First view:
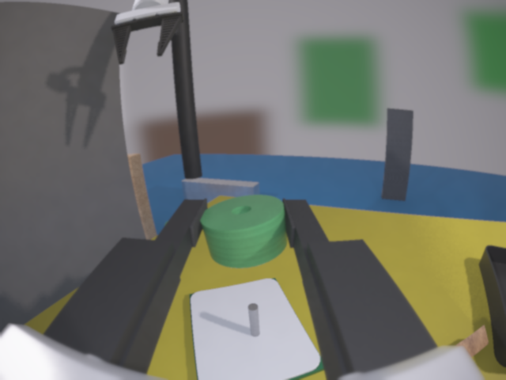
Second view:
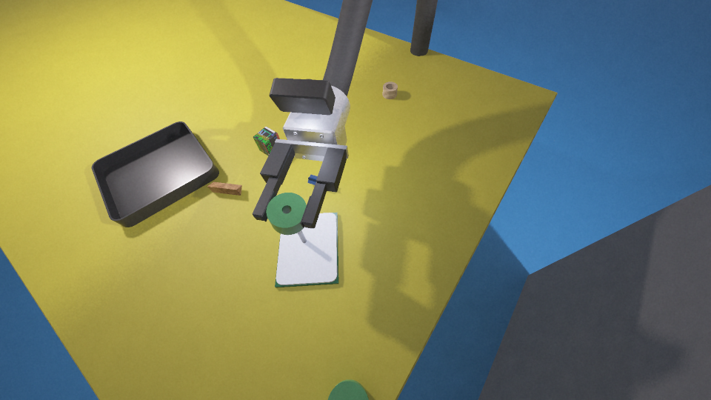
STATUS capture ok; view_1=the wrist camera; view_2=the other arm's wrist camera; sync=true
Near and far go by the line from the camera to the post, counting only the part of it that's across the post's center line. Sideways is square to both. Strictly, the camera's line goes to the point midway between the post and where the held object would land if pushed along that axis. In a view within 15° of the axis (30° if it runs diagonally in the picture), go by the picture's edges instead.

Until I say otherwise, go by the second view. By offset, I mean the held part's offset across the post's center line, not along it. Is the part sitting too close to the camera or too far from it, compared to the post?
Too close
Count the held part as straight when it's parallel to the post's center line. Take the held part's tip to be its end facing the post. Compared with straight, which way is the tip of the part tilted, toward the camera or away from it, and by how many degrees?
Away from the camera, 5°
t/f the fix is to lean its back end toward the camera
false
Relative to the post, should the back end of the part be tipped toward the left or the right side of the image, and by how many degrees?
Toward the left side, 4 degrees
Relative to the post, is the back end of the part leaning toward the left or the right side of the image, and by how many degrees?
Toward the right side, 4 degrees
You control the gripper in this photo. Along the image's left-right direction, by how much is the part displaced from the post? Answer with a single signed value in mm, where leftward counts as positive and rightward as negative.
+2.2 mm
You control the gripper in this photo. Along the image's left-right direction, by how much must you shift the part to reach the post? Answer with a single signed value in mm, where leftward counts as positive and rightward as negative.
-2.2 mm
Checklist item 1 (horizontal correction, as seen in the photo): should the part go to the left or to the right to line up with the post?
Right
